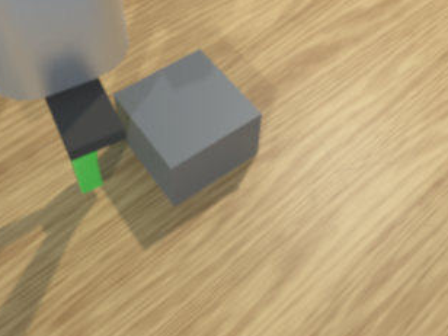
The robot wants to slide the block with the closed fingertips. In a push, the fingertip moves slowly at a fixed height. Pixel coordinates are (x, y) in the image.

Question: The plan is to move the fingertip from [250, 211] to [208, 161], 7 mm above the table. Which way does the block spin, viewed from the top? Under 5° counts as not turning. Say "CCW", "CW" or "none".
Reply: none
